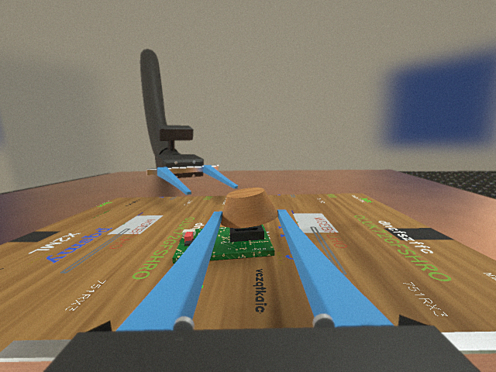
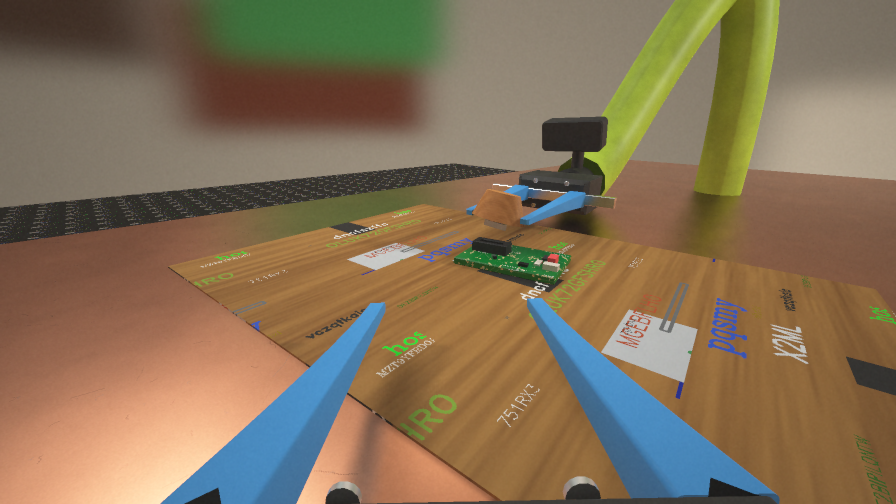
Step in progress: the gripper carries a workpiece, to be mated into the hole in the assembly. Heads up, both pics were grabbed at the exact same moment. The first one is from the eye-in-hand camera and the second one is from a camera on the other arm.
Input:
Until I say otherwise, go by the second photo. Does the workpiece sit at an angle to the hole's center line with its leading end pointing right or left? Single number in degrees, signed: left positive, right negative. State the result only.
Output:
+9.9
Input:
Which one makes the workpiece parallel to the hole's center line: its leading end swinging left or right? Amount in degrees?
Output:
9.9° right
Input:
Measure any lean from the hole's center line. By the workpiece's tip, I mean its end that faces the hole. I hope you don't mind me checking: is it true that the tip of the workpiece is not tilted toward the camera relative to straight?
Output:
No
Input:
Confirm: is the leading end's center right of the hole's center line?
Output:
Yes
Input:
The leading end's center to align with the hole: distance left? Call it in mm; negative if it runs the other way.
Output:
+2
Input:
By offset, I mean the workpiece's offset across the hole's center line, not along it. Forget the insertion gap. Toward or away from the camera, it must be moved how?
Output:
Toward the camera
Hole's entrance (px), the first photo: (246, 228)
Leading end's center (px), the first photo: (250, 225)
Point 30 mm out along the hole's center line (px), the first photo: (245, 195)
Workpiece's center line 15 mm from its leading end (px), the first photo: (248, 209)
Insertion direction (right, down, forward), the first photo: [0.03, 0.98, 0.19]
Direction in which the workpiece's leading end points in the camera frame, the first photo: [0.14, 0.93, 0.34]
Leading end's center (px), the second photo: (495, 227)
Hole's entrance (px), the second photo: (492, 241)
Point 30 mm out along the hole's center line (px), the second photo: (494, 204)
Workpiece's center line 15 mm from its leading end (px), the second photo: (499, 210)
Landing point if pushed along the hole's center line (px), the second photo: (495, 236)
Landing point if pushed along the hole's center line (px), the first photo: (251, 234)
